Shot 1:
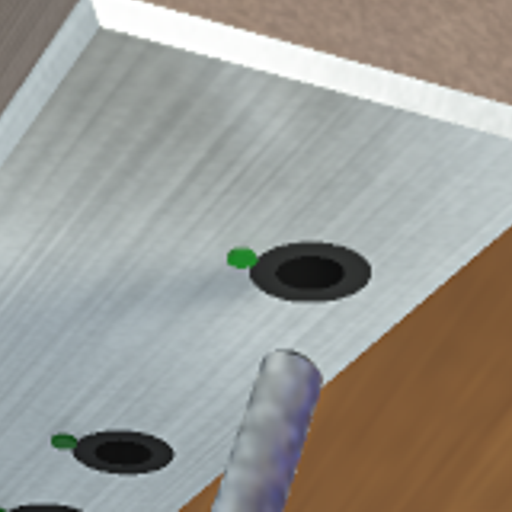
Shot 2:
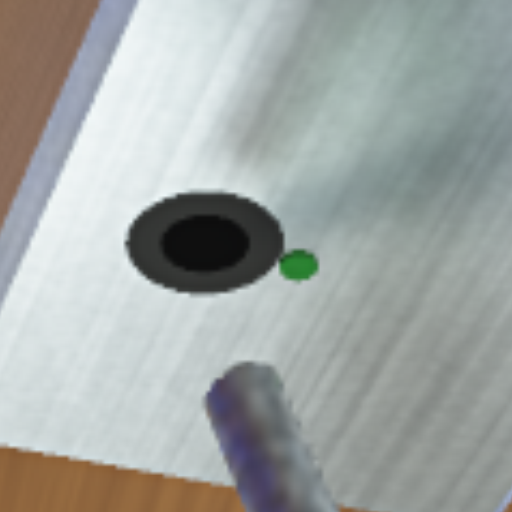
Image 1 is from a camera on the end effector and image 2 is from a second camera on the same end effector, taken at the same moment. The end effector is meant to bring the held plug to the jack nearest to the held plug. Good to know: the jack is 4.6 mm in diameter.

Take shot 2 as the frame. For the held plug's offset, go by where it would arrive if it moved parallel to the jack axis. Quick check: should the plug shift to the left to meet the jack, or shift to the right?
It should shift to the left.
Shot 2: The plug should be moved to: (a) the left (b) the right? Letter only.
a
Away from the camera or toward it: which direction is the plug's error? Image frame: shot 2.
Away from the camera.
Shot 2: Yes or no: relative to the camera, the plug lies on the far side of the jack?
Yes
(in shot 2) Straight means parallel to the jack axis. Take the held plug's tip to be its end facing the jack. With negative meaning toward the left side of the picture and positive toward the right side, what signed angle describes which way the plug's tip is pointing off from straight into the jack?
-19.8°
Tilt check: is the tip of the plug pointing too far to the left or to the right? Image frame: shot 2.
left
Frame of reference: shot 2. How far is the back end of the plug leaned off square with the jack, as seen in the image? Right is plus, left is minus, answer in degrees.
19.8°
